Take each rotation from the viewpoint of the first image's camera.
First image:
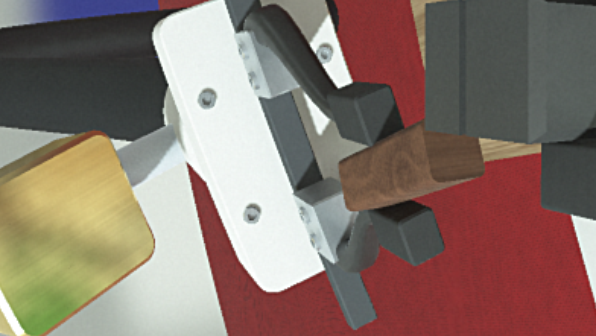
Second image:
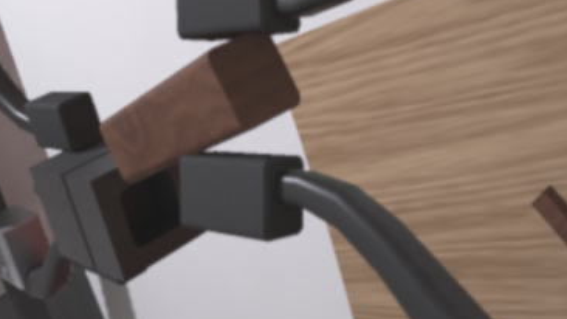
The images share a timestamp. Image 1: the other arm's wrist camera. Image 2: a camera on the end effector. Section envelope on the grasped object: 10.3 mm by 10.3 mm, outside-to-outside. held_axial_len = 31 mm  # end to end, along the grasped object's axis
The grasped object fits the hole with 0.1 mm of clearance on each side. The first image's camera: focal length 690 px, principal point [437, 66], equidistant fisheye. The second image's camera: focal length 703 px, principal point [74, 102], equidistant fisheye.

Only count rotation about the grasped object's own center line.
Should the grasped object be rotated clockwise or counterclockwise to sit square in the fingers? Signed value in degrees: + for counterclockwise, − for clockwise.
19

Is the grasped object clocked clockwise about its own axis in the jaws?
yes
